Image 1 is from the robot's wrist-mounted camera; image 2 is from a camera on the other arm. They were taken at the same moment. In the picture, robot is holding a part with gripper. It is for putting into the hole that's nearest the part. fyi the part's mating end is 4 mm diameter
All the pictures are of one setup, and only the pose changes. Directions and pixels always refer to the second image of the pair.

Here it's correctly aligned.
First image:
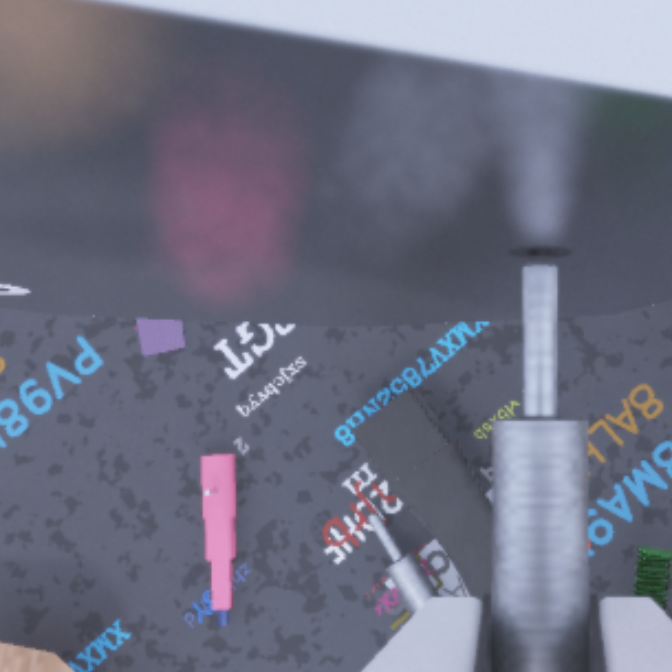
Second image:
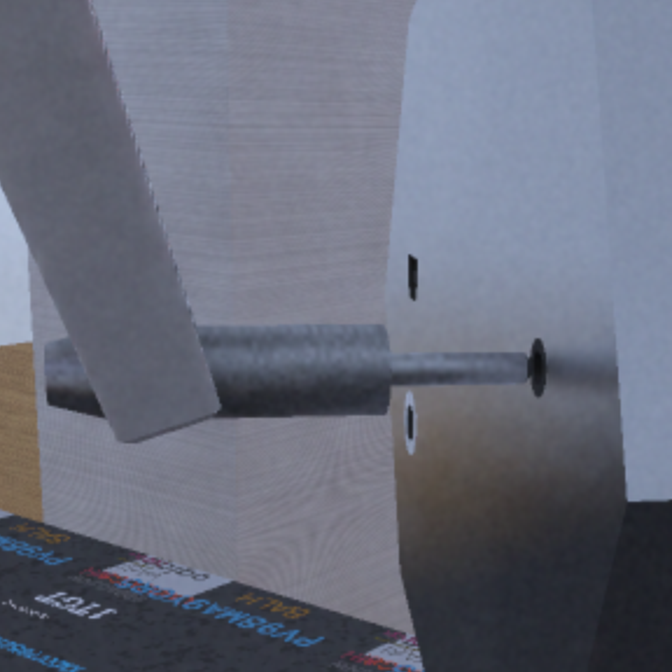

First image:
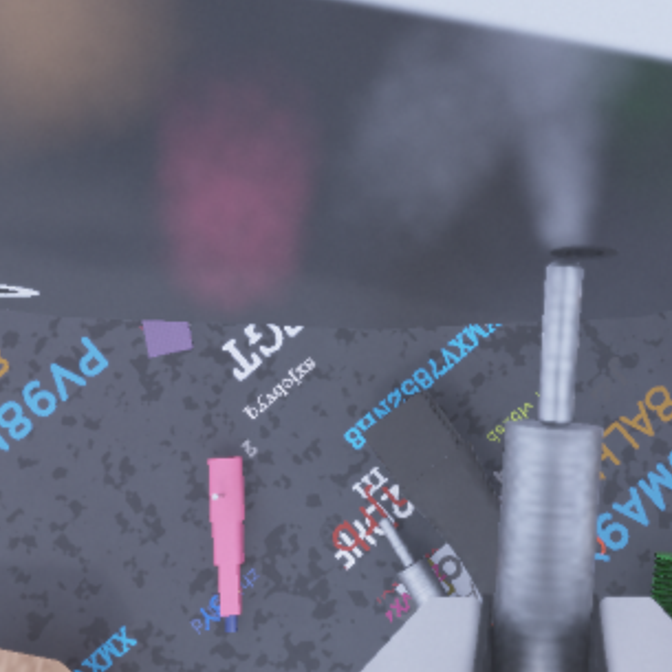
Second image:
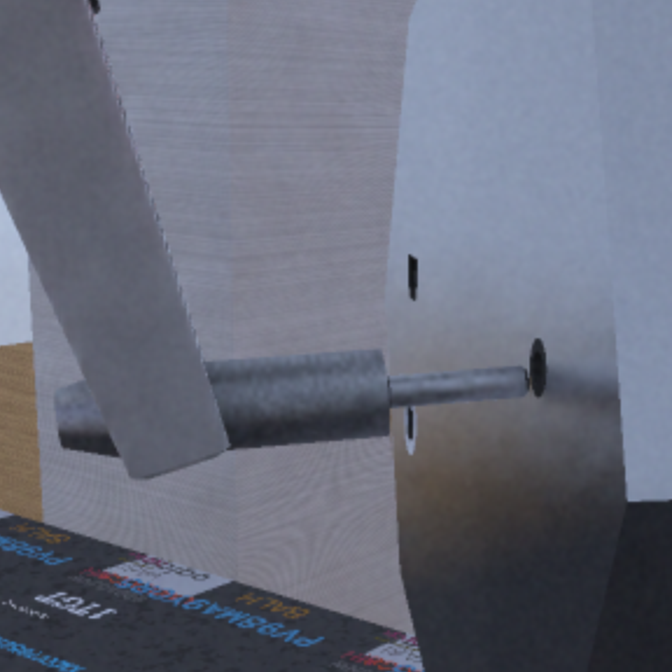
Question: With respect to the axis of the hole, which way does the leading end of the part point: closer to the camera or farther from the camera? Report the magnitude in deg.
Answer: 4° closer

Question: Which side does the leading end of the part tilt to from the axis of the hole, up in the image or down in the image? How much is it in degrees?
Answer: 4° up

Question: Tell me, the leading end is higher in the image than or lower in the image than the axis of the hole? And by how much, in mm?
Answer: 2 mm lower
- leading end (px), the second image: (527, 381)
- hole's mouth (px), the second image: (538, 367)
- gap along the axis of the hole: 1 mm

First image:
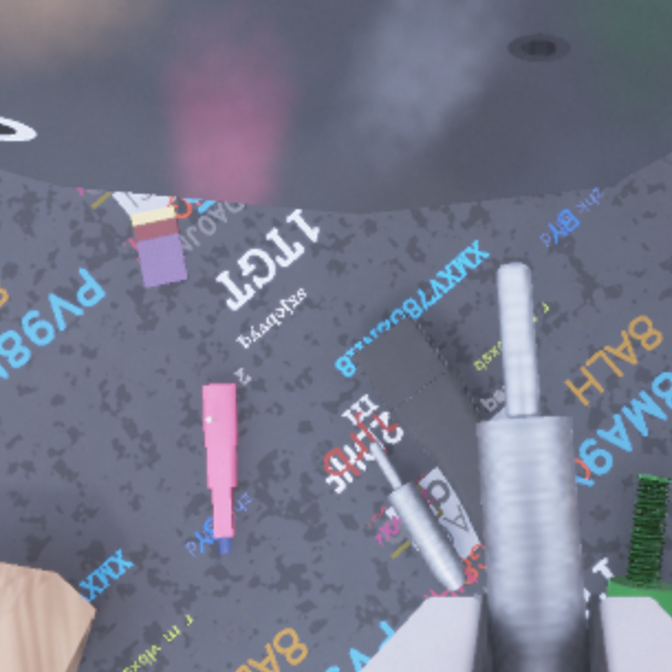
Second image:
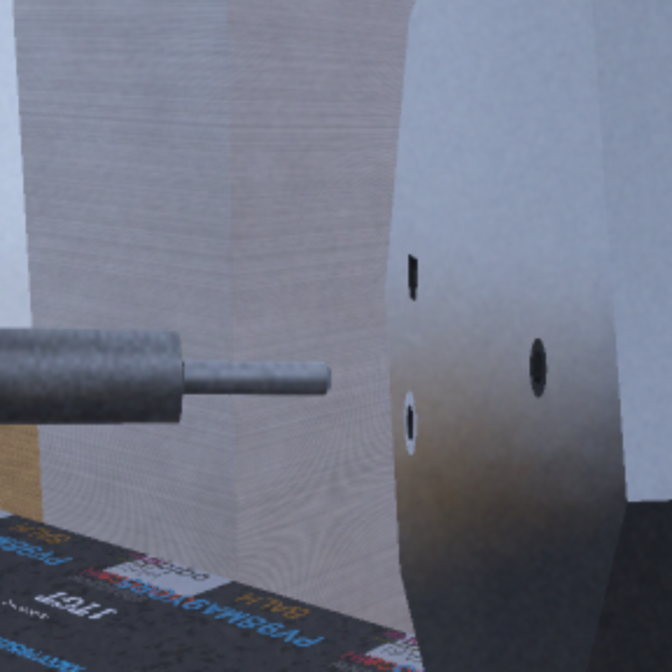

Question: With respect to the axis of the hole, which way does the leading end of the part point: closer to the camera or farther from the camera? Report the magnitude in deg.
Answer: 5° farther

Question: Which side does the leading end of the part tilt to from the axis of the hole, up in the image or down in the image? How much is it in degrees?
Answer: 1° down

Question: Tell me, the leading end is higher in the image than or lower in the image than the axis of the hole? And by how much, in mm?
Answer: 1 mm lower
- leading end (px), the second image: (329, 378)
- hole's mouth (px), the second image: (538, 367)
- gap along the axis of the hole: 25 mm

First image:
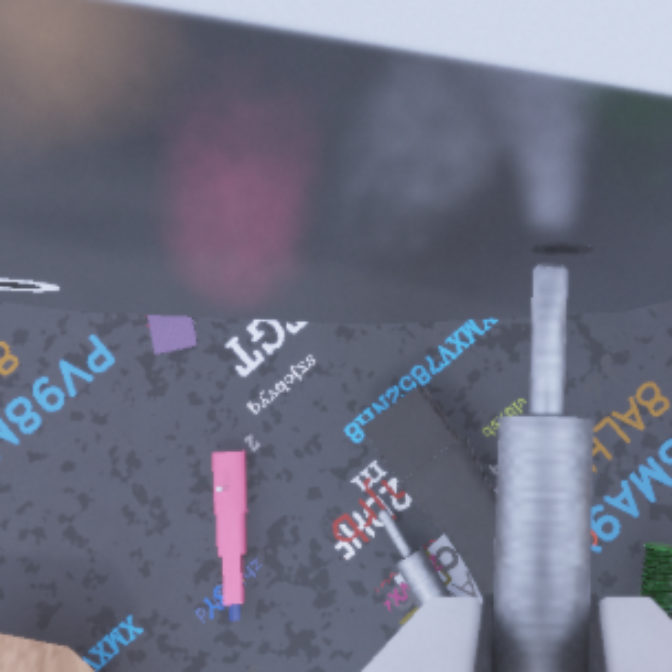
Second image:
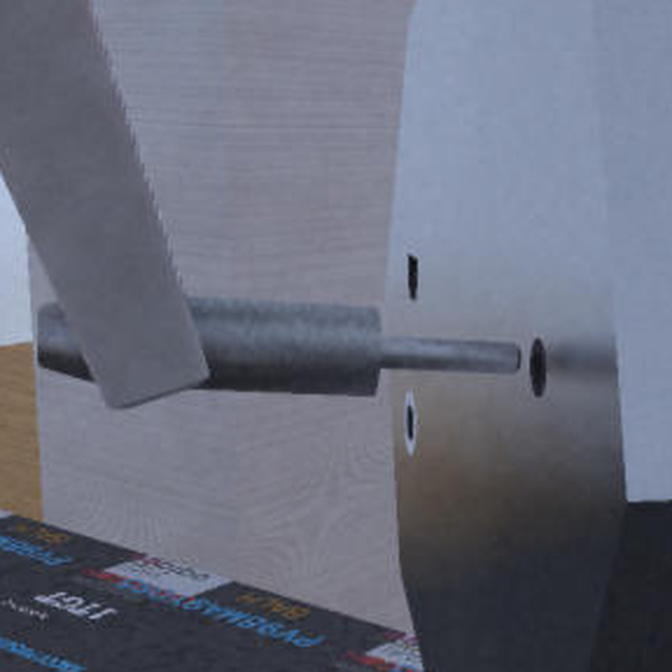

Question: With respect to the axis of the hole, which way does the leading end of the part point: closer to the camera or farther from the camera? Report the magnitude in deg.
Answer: 1° closer

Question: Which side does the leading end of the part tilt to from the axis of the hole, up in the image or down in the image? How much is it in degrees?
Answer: 3° down

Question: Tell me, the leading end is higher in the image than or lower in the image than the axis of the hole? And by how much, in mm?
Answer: 1 mm higher
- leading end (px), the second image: (518, 359)
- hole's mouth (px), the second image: (538, 367)
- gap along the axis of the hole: 2 mm

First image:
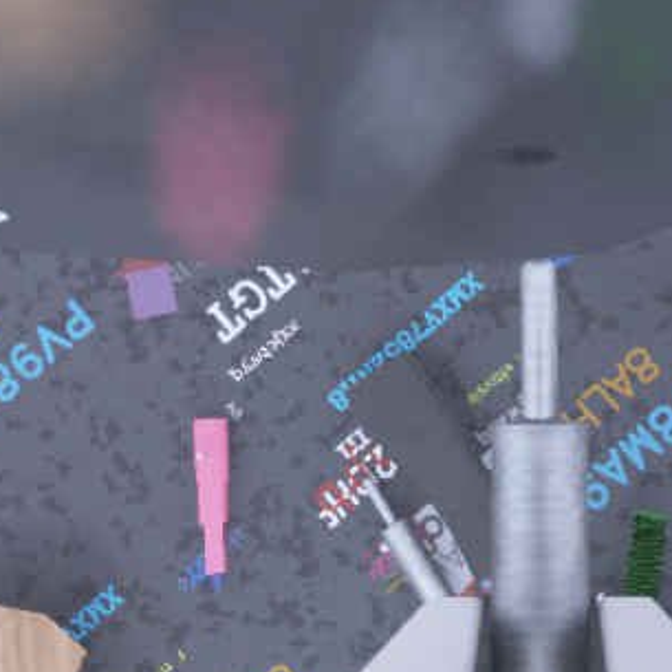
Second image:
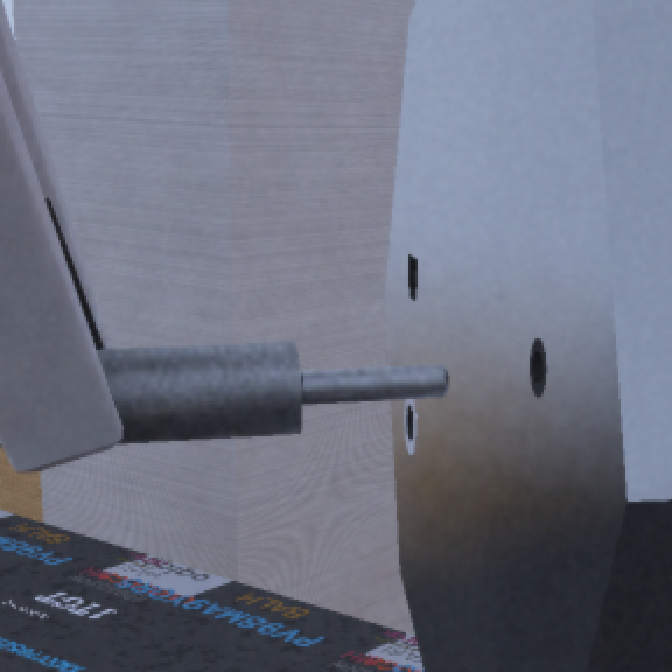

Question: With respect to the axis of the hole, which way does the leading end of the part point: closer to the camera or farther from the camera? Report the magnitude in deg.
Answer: 0°

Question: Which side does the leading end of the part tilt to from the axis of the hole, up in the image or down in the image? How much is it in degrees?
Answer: 2° up

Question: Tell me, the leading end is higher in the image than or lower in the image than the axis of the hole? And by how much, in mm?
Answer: 1 mm lower
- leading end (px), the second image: (446, 380)
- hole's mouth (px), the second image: (538, 367)
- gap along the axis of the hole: 12 mm

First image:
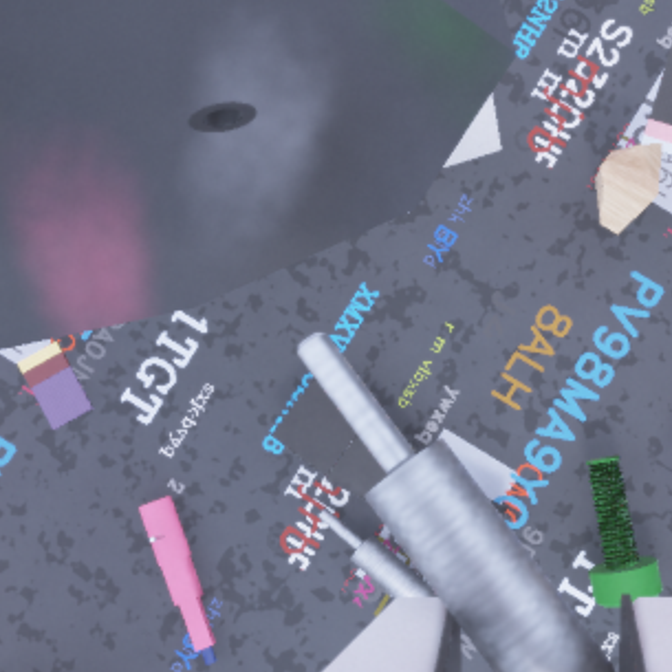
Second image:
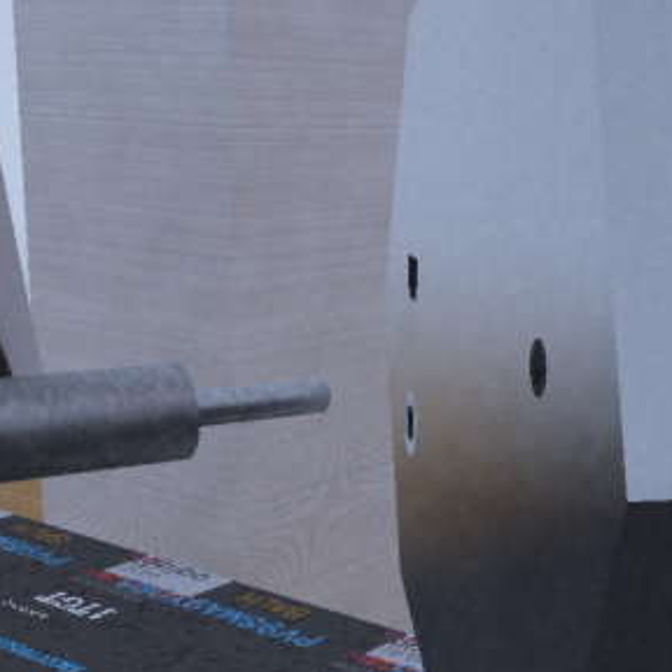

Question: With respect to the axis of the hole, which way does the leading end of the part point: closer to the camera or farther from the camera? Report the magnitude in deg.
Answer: 19° farther

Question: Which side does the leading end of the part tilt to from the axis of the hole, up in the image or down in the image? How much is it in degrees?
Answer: 4° up

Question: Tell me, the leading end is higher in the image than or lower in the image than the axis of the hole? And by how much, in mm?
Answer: 3 mm lower
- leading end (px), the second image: (325, 395)
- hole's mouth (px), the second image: (538, 367)
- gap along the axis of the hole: 26 mm
